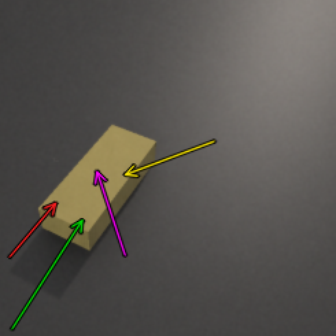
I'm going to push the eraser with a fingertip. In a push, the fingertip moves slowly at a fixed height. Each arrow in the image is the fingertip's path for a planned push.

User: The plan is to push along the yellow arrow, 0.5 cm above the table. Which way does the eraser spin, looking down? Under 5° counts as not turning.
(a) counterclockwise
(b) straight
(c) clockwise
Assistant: a
